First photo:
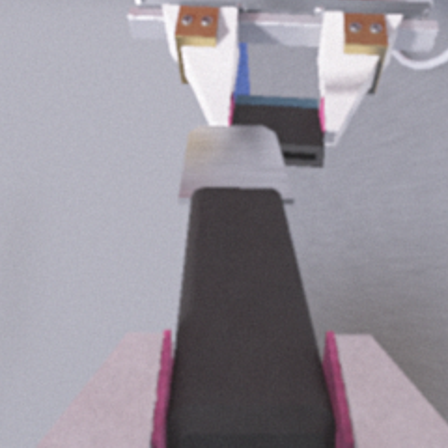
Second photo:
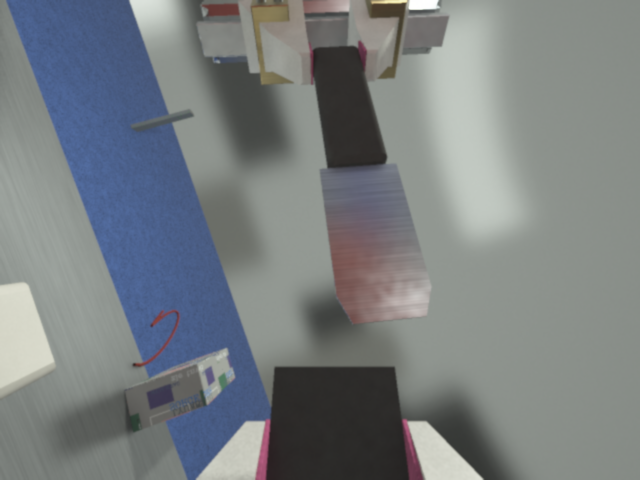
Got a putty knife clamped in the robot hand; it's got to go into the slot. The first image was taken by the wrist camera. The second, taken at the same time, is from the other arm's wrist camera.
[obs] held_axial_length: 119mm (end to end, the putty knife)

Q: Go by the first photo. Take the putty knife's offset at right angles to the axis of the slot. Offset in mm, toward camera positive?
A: 13 mm
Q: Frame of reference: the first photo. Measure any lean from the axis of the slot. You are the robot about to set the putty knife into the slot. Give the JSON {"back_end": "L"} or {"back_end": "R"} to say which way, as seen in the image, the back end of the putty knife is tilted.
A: {"back_end": "R"}
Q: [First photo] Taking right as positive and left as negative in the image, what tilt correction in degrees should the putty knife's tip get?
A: 5.6°
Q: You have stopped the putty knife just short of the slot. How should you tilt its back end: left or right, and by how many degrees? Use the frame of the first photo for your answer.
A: Left, 5.6°
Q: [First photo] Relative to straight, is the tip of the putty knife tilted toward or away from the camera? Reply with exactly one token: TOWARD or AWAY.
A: AWAY
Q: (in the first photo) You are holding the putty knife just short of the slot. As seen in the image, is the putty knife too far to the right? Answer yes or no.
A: No
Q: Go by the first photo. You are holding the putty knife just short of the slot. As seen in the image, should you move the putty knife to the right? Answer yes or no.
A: Yes
